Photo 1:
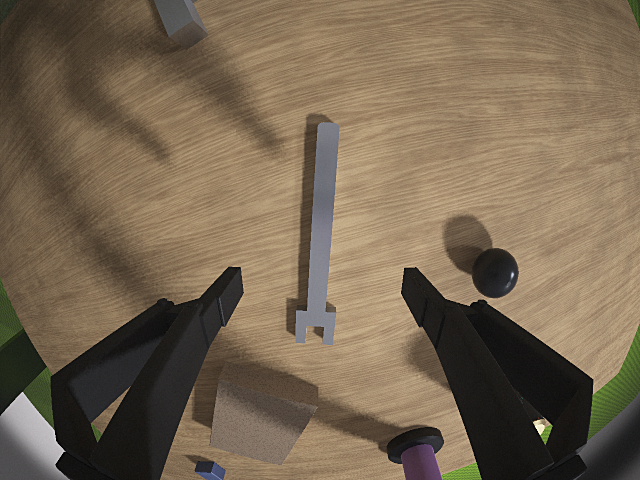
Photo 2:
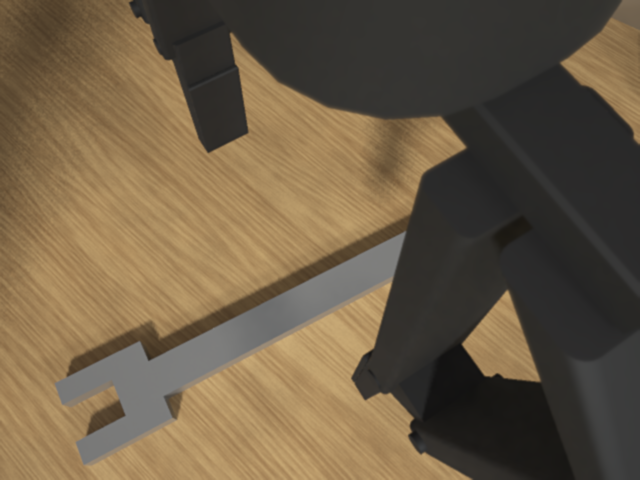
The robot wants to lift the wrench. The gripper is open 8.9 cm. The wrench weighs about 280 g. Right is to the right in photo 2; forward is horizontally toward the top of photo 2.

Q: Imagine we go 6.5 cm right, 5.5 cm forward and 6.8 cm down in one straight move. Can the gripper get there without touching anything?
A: Yes
